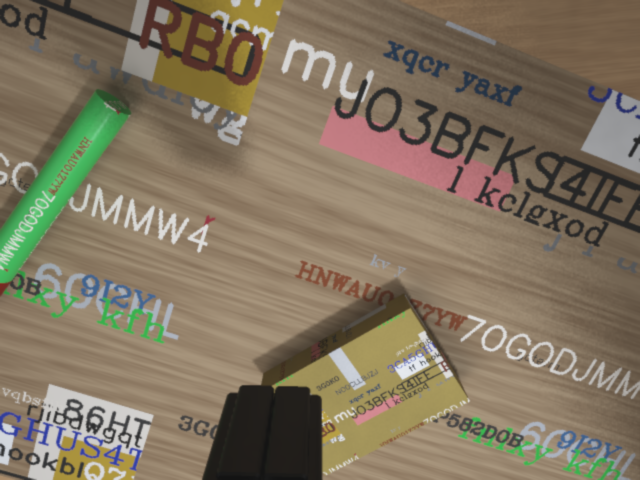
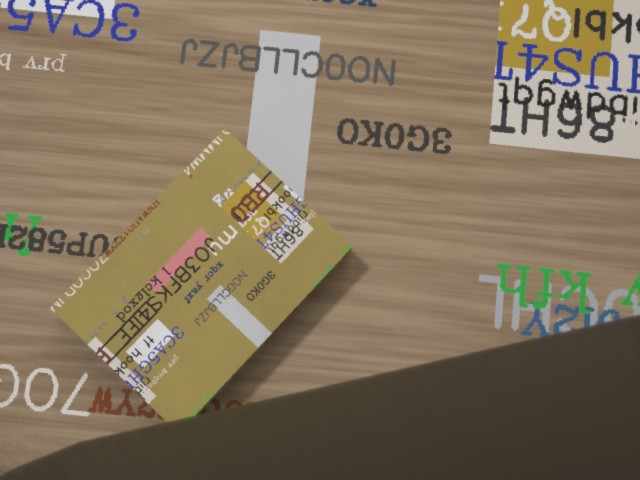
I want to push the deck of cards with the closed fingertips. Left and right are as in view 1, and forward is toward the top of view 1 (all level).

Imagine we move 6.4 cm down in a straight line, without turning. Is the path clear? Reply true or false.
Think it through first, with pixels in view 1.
Path of the gripper's tip: (274, 408) to (288, 310)
Height above the table: 10.1 cm to 3.8 cm
Nothing is in the way.
Answer: true
